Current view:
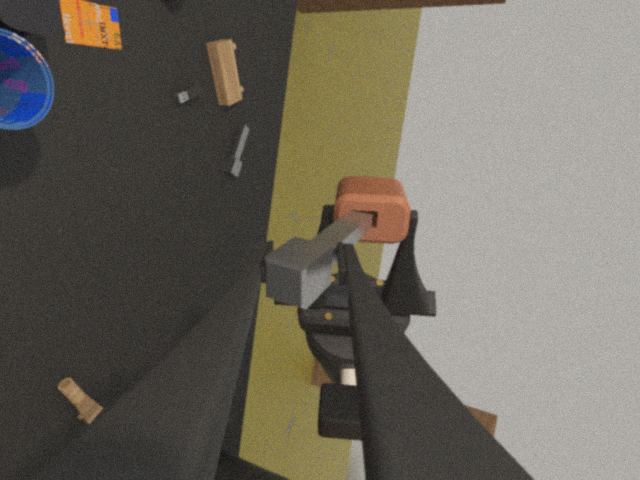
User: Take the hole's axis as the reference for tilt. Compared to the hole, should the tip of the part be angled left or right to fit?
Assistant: Left.
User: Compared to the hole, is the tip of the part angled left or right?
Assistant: Right.
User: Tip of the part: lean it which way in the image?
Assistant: Left
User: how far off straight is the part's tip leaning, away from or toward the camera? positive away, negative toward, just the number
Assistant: +3.4°
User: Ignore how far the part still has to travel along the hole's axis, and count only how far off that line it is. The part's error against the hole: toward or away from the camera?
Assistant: Toward
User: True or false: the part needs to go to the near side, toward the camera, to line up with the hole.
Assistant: False
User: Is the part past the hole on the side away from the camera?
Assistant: No
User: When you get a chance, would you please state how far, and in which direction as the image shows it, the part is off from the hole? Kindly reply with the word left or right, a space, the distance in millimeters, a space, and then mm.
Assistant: left 1.3 mm
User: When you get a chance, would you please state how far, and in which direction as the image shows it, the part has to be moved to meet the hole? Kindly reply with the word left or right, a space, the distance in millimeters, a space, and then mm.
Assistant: right 1.3 mm
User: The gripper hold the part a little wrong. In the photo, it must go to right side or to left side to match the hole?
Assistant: Right side
